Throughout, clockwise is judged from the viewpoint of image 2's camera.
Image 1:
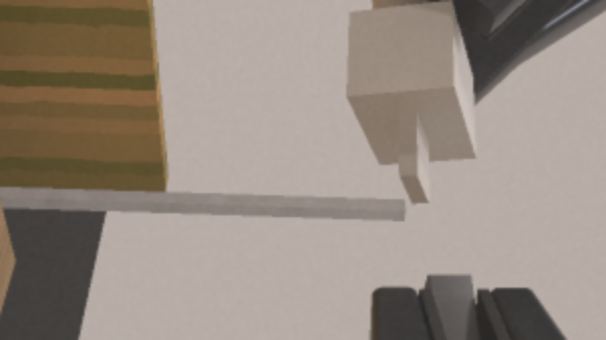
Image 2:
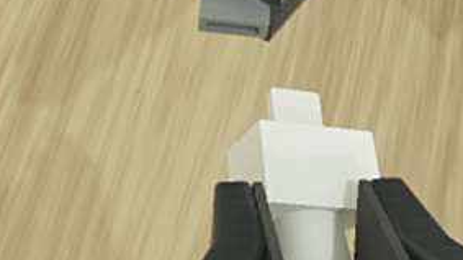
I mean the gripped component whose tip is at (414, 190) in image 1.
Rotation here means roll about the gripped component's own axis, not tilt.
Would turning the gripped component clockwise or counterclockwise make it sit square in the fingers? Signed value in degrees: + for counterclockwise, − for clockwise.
18
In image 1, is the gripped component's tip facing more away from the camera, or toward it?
toward
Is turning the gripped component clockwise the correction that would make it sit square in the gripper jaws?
no
